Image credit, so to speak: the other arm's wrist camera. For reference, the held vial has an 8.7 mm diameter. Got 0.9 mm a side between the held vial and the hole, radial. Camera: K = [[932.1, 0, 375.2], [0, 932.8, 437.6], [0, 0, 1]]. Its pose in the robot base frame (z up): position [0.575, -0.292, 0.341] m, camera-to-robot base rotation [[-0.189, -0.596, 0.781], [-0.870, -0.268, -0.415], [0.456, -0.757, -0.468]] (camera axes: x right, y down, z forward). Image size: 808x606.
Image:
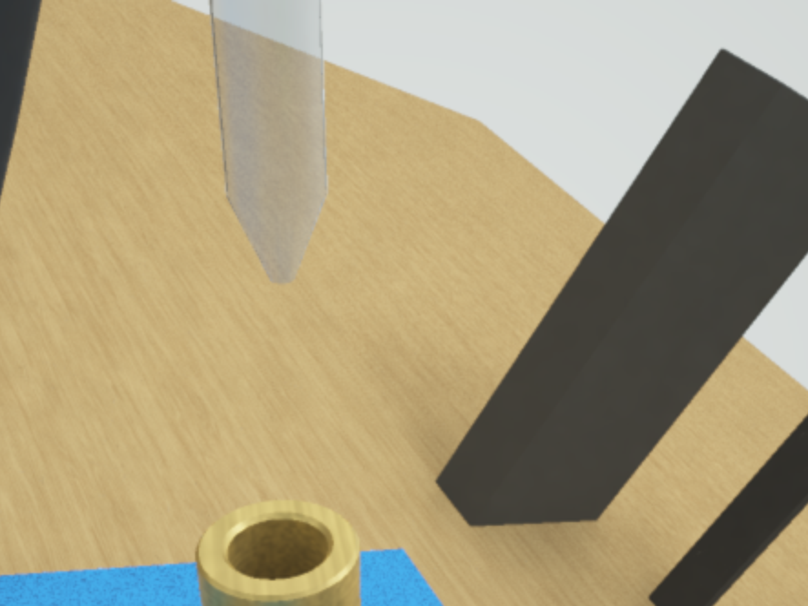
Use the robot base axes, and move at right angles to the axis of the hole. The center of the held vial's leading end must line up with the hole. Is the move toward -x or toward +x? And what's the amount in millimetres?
2.2 mm -x
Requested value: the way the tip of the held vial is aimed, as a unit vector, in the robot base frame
[-0.12, -0.45, -0.89]
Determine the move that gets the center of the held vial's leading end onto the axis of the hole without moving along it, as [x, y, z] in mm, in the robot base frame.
[-2.2, 2.1, -0.8]
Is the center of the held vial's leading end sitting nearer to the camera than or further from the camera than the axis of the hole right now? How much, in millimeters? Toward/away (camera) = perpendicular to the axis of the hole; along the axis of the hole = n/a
2.4 mm further
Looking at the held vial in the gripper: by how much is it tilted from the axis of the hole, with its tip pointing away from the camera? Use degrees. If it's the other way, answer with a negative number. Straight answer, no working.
0
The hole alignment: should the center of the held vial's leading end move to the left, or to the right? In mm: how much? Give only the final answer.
2.1 mm left
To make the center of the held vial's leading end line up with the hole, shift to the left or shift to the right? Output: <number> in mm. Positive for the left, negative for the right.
2.1
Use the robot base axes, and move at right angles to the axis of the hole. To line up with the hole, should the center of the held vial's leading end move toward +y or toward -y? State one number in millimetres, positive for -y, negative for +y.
-2.1
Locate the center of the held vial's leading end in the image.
(282, 279)
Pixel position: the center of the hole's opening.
(277, 544)
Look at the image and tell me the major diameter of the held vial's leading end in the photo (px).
24
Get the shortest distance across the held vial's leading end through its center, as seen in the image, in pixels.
9
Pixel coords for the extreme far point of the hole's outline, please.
(276, 515)
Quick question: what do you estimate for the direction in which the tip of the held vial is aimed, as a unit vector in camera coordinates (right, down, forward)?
[0.01, 0.86, 0.51]
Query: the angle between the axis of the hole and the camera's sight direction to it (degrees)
53
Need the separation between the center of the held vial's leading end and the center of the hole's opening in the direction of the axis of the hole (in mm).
27.8
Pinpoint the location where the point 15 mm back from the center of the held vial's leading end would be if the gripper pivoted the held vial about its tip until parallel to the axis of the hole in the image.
(271, 106)
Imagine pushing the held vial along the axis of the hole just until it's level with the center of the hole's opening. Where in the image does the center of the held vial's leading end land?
(296, 528)
